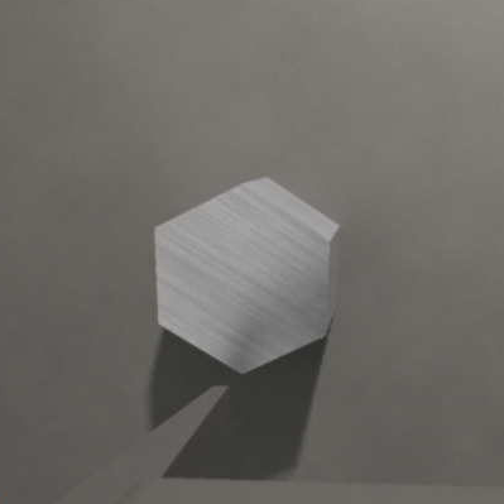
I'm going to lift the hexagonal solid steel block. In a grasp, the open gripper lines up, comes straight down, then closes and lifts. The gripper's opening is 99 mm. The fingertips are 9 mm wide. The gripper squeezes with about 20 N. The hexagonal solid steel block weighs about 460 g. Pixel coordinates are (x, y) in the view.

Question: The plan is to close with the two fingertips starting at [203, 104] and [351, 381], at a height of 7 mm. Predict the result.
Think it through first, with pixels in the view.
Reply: Way in: clear.
The fingers overlap it by 23 mm from their tips.
Width at the pads: 47 mm
Once gripped, the pads press on it head-on.
Weight: about 460 g
Center of mass: [255, 271], 8 mm horizontally from the middle of where it's gripped
The pads can hold that.
Answer: It's held firmly, and lifts cleanly.
